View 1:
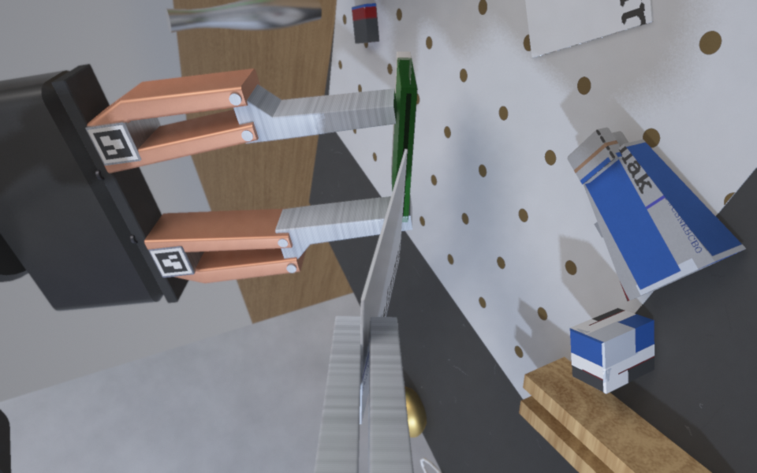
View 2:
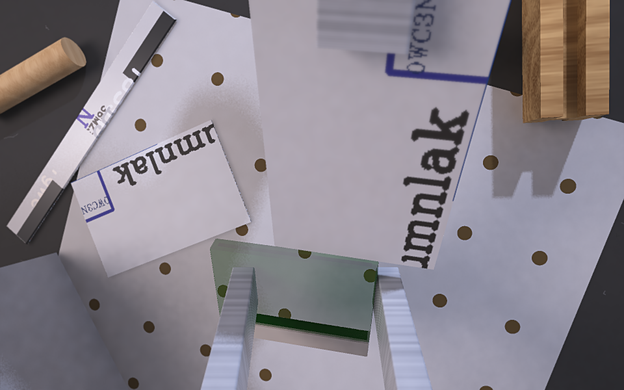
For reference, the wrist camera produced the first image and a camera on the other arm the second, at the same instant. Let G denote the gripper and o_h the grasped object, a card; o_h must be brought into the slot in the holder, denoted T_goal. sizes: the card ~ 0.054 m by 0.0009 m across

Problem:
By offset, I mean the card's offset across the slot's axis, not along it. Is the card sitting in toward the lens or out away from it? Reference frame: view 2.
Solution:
in
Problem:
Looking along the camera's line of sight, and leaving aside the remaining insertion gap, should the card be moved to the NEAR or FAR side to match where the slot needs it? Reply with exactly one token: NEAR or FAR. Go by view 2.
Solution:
FAR
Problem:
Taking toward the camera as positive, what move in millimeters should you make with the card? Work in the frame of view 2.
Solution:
-3.2 mm
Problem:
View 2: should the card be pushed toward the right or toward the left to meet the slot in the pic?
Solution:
toward the left
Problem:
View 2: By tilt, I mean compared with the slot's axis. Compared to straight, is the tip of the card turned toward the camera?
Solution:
No
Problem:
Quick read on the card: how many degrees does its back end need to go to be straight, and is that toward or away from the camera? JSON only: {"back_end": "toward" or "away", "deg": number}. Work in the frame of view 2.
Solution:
{"back_end": "away", "deg": 10.4}
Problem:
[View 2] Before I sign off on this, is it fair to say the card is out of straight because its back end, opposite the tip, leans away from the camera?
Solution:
No
